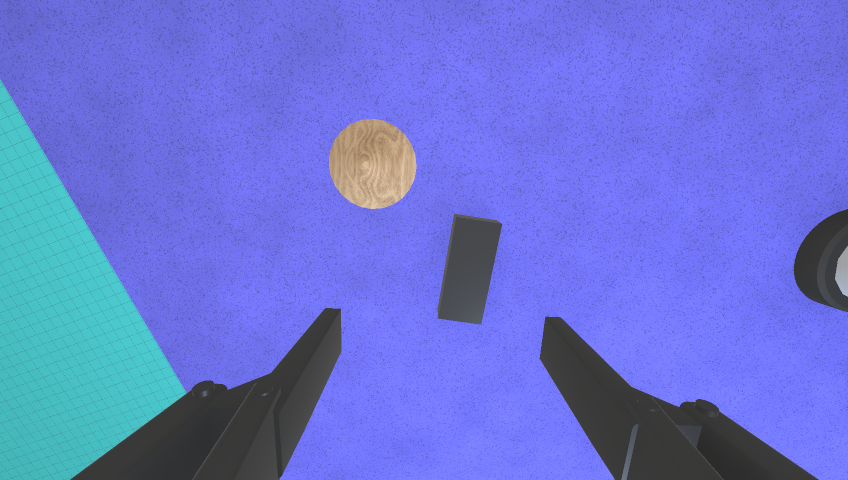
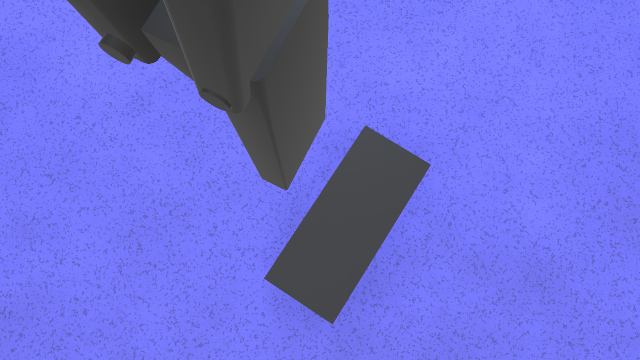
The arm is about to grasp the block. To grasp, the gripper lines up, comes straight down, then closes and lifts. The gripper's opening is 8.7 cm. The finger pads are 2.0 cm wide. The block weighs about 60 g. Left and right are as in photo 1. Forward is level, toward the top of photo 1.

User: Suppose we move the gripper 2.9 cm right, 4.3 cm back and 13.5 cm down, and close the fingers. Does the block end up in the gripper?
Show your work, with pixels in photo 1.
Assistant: Open fingertips: (417, 299) and (515, 303)
Their height above the table: 1.2 cm
Way in: clear.
The fingers overlap it by 0.7 cm from their tips.
Width at the pads: 3.9 cm
Once gripped, the pads press on it head-on.
Weight: about 60 g
Center of mass: (467, 269), 2.9 cm horizontally from the middle of where it's gripped
The pads can hold that.
Answer: Yes.

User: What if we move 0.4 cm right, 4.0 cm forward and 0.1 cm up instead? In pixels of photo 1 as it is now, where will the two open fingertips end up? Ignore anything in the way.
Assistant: (345, 240) and (561, 249)

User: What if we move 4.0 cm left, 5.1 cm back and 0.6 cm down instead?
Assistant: (267, 421) and (446, 427)
